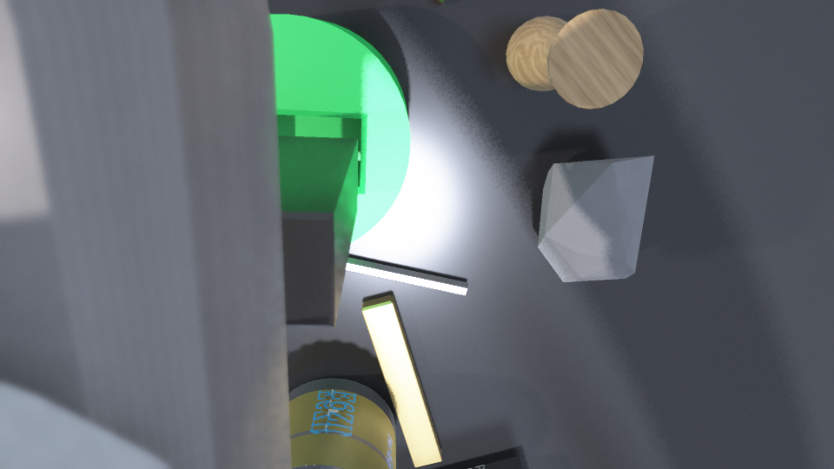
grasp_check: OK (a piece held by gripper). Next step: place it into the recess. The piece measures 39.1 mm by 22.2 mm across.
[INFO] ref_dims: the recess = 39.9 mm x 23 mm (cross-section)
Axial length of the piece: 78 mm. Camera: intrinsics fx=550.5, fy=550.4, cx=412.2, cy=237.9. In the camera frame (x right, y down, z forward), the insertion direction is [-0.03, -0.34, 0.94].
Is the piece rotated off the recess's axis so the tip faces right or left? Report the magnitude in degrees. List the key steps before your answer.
Tip at (294,171)
20 mm back along its center line: (282,188)
If it were straight, that would be at (281,188)
The difference has a component of 0.8 px right
At about 3.68 px/mm, that's 0.8 / 3.68 = 0.2 mm
Its back end leans asin(0.2 / 20) = 1° that way, so its tip points left
=> left, 1°

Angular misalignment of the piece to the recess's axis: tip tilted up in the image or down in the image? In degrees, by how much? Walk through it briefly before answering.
Tip at (294,171)
20 mm back along its center line: (282,188)
If it were straight, that would be at (281,188)
The difference has a component of 0.3 px up in the image
At about 3.56 px/mm, that's 0.3 / 3.56 = 0.1 mm
Its back end leans asin(0.1 / 20) = 0° that way
=> 0°

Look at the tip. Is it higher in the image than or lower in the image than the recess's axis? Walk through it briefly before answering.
Tip at (294,171), recess at (299,151)
Gap along the axis ≈ 14.7 mm
Pushed straight in, it lands at (301,161)
Its miss has a component of 10.0 px down in the image
Scale that way ≈ 2.99 px/mm
Offset = 10.0 / 2.99 = 3.3 mm
=> lower

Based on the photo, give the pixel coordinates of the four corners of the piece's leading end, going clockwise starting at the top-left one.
(230,136), (355,141), (354,205), (235,201)

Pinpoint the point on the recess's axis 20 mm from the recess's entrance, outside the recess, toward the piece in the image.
(288,164)

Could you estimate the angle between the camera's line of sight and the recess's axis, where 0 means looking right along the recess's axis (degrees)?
15°

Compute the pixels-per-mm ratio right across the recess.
3.0

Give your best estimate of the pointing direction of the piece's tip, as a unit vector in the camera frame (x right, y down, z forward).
[-0.04, -0.34, 0.94]

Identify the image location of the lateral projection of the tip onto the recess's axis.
(291,161)

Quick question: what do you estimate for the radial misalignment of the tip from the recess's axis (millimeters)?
3.4 mm
